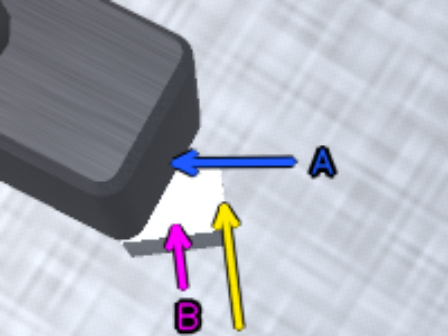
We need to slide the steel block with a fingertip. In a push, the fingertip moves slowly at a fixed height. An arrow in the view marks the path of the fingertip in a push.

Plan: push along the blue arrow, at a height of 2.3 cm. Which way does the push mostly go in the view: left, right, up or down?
left

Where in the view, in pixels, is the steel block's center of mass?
[173, 208]

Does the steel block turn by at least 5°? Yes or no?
Yes
